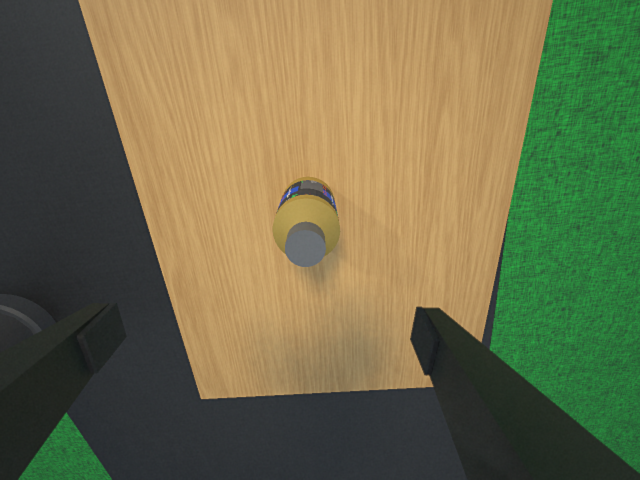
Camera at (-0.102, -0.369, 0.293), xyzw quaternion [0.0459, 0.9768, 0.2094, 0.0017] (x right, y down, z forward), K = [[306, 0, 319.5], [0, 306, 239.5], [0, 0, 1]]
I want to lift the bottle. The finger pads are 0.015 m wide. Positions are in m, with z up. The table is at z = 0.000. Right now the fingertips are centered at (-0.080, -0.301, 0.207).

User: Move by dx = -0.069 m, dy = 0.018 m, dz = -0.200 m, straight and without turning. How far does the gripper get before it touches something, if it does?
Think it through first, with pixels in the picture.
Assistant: Path of the gripper's tip: (269, 321) to (371, 194)
Height above the table: 0.207 m to 0.007 m
After 0.133 m, a finger hits the bottle at (283, 225).
Answer: About 0.133 m
